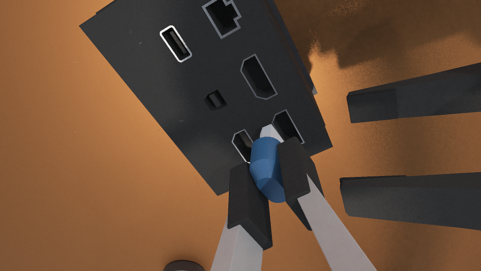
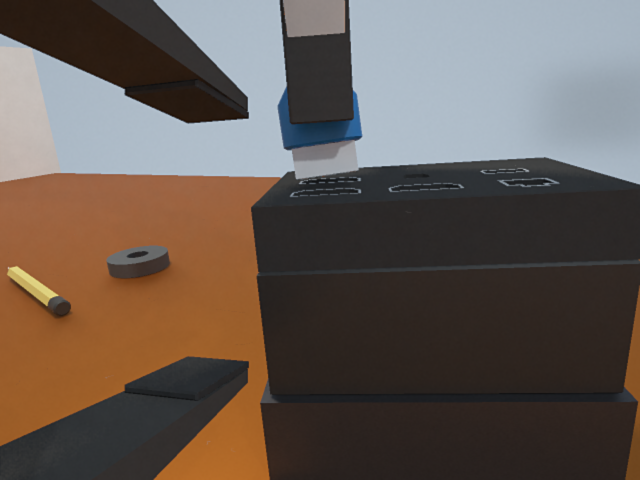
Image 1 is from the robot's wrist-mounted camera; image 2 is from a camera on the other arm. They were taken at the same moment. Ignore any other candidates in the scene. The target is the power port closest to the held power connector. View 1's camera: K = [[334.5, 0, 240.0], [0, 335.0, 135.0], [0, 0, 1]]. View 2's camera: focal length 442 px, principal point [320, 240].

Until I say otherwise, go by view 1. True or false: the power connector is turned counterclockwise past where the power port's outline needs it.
True
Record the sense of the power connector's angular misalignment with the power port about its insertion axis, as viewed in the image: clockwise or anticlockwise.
anticlockwise
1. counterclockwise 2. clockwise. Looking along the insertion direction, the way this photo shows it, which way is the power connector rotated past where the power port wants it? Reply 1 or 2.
1
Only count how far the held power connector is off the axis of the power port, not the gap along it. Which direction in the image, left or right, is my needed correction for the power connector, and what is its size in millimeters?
Right, 6.2 mm
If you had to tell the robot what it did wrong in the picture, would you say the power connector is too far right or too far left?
I'd say it's too far left.
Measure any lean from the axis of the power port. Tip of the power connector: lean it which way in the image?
Left
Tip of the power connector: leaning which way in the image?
Right
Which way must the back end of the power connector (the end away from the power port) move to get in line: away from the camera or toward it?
Toward it
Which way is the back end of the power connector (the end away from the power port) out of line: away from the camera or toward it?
Away from the camera
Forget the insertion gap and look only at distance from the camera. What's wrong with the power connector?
Too far from the camera.
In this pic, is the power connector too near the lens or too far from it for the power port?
Too far
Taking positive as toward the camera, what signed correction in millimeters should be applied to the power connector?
+1.7 mm
